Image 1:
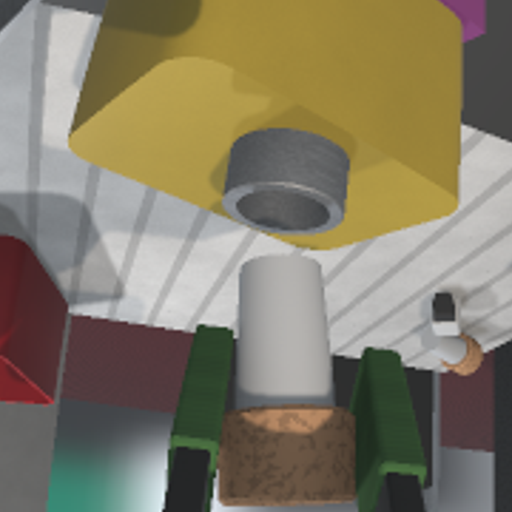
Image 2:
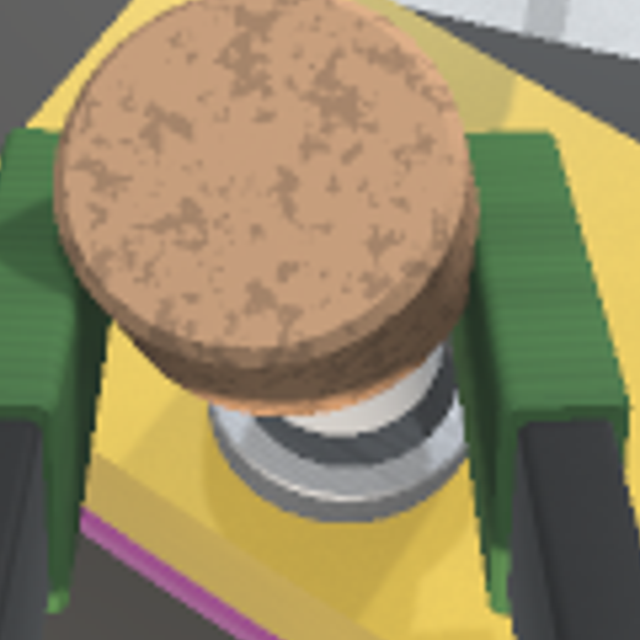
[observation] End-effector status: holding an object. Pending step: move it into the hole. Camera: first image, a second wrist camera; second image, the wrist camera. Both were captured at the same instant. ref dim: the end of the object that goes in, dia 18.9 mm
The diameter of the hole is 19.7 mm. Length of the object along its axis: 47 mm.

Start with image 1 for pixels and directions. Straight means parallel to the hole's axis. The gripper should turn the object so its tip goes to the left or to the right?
So the tip goes to the right.
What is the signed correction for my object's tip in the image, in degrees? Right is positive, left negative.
8.5°
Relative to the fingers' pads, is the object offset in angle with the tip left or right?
Left
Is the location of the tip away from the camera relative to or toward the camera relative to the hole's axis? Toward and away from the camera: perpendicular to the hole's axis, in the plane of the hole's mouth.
Toward
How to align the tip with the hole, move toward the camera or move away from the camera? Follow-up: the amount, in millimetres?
Away, 1.4 mm
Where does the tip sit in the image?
(280, 268)
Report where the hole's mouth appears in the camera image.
(283, 211)
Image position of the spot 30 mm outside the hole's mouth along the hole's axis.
(265, 350)
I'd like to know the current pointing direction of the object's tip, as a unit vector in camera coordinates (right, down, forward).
[-0.04, -0.98, 0.21]
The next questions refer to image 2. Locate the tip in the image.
(343, 342)
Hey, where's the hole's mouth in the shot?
(349, 363)
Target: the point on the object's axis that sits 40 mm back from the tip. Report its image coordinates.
(270, 197)
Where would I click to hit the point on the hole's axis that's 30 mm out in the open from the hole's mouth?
(361, 269)
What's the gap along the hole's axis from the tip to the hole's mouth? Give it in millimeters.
13.0 mm
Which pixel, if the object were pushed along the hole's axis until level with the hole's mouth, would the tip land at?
(339, 378)
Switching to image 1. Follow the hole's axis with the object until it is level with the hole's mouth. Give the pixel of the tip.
(288, 209)
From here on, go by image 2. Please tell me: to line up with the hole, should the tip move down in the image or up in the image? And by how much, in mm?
Up, 1.4 mm
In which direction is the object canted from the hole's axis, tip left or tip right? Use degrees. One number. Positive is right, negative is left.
8.4
